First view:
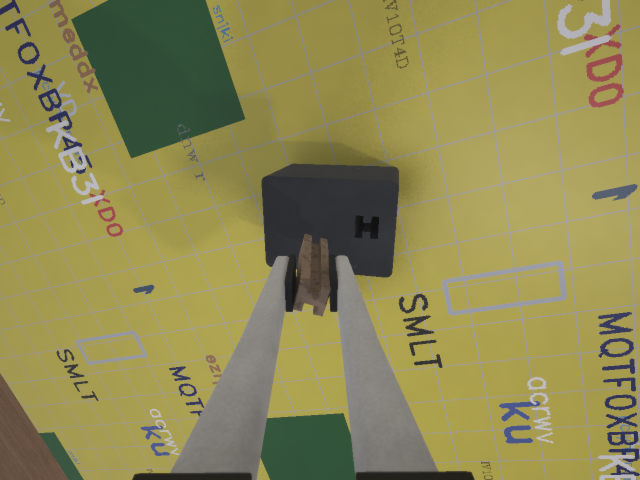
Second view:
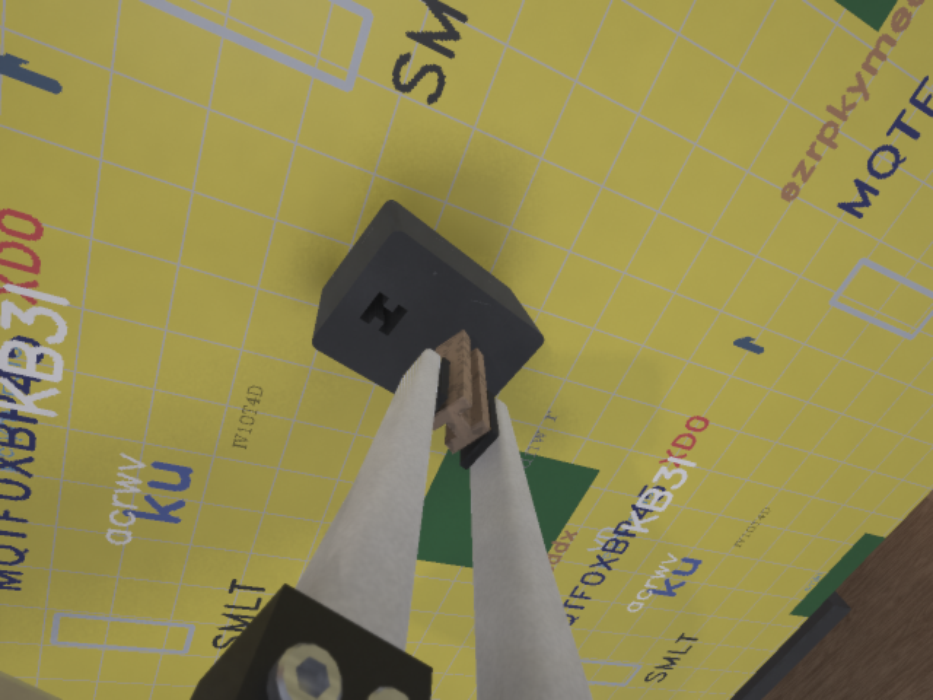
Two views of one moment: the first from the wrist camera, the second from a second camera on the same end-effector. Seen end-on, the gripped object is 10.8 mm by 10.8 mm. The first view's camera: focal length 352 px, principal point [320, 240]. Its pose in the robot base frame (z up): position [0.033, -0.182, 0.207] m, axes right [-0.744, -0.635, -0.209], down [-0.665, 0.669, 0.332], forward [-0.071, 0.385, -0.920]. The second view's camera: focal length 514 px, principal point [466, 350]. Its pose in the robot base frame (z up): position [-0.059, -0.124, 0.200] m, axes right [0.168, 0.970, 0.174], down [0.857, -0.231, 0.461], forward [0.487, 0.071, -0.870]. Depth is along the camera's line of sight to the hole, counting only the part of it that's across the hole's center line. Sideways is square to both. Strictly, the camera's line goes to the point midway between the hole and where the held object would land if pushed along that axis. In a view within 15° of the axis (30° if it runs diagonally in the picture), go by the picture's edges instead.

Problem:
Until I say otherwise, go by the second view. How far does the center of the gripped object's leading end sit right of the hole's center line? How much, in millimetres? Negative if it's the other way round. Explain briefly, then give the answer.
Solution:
Tip at [459, 351], hole at [383, 314]
Gap along the axis ≈ 12.0 mm
Pushed straight in, it lands at [453, 335]
Its miss has a component of 63.8 px right
Scale that way ≈ 3.03 px/mm
Offset = 63.8 / 3.03 = 21.1 mm
Answer: +21.1
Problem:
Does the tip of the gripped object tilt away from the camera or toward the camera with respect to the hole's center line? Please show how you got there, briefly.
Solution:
If it were straight, the gripped object would be seen about 29° from end-on
It's seen about 20° from end-on
Its rear end leans 29 - 20 = 9° toward the camera, so its tip points away from the camera
Answer: Away
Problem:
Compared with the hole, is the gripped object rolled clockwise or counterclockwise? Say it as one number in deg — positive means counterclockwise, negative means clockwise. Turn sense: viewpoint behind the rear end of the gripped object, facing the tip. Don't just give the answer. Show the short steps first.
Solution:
Across its tip, its midline runs from [446, 359] to [472, 342]
Matched to the hole, that would run from [449, 362] to [469, 339]
So it's rolled about 16° clockwise
Answer: -16
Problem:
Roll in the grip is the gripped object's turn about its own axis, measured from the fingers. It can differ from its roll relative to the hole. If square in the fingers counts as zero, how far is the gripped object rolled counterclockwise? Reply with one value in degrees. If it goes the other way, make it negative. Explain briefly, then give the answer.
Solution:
Across its tip, its midline runs from [446, 359] to [472, 342]
Square in the fingers, that would run from [449, 362] to [469, 339]
So it's rolled about 16° clockwise
Answer: -16
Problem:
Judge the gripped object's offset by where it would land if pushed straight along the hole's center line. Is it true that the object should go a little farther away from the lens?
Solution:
No
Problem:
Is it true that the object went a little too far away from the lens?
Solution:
Yes
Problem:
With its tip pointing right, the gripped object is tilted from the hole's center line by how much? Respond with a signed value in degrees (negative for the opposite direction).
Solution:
+8
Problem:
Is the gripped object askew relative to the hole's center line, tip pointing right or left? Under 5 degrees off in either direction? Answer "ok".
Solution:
Right
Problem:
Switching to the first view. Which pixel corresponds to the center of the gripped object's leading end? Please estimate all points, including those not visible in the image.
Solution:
[313, 246]
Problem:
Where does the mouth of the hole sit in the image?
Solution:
[366, 227]
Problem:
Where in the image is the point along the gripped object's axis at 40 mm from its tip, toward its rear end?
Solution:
[311, 286]
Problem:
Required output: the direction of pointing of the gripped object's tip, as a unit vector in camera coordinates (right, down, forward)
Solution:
[-0.01, -0.34, 0.94]
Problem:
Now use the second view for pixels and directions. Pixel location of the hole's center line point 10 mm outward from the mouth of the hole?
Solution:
[384, 327]
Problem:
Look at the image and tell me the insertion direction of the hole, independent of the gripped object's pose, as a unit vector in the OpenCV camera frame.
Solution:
[-0.17, -0.46, 0.87]
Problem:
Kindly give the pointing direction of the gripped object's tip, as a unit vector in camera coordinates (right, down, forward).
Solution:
[-0.01, -0.34, 0.94]
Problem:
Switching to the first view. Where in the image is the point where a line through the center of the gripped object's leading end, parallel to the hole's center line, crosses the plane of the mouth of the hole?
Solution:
[318, 238]
